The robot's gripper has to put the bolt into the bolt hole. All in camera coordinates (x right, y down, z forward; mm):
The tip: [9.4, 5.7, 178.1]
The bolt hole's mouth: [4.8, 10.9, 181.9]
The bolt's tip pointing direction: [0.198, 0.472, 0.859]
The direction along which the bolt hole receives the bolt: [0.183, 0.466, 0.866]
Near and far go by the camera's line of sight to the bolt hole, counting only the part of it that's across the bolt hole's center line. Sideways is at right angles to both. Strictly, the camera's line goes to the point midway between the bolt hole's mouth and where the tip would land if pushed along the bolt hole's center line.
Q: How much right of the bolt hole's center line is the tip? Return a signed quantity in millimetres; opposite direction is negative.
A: 6.2
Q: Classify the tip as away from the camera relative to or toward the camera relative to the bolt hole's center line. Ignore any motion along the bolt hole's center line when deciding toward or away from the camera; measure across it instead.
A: Away
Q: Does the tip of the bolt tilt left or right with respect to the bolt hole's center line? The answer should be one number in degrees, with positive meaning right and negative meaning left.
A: 0.7
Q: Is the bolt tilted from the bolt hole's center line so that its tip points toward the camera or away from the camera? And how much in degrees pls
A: Toward, 0.7 degrees
